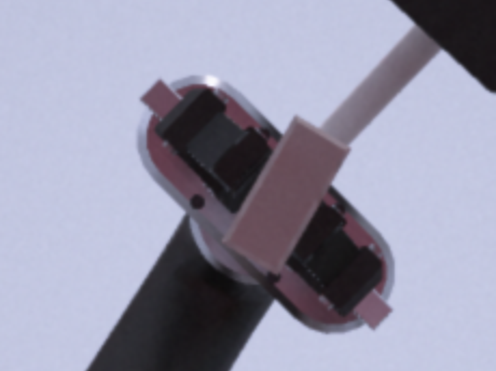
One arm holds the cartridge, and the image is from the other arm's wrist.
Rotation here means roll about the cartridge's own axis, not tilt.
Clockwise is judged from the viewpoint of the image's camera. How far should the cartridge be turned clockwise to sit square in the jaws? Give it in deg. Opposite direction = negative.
14
